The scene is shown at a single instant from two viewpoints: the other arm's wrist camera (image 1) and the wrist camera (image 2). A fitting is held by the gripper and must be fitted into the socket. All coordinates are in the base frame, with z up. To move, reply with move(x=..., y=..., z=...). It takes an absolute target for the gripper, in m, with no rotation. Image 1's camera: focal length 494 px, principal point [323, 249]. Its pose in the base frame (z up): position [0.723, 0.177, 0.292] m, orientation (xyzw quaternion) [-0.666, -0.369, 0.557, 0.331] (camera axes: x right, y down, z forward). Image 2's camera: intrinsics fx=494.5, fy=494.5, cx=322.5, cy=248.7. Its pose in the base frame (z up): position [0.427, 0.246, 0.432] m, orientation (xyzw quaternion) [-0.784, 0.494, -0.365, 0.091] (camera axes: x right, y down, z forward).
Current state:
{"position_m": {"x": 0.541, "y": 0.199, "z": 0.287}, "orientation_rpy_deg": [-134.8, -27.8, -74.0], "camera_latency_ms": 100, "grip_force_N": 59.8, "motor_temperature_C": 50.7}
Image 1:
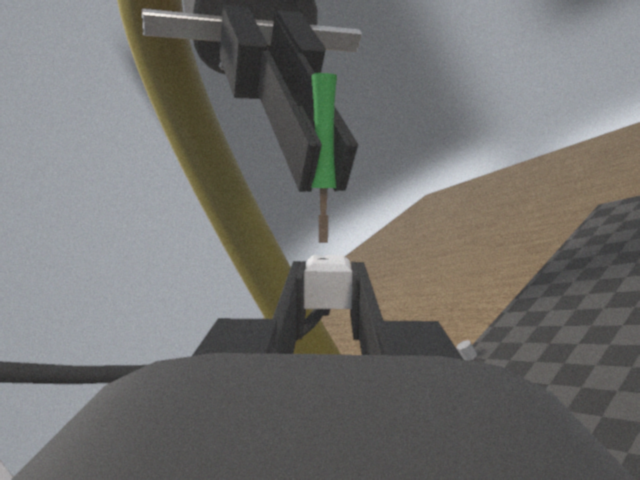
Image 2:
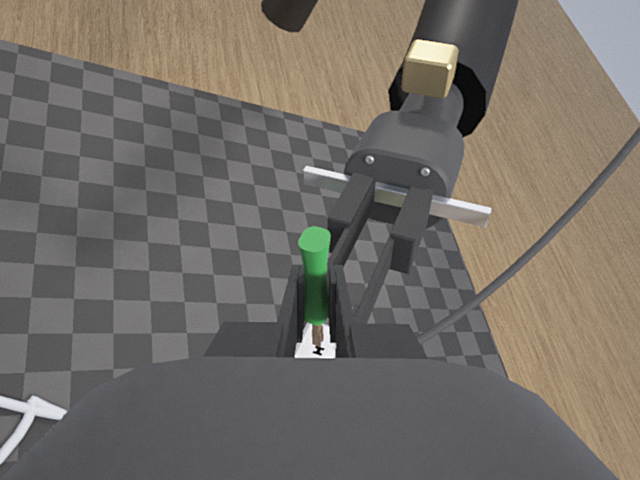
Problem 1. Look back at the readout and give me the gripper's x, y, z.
{"x": 0.541, "y": 0.199, "z": 0.287}

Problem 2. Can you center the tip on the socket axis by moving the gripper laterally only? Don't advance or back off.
move(x=0.541, y=0.199, z=0.287)
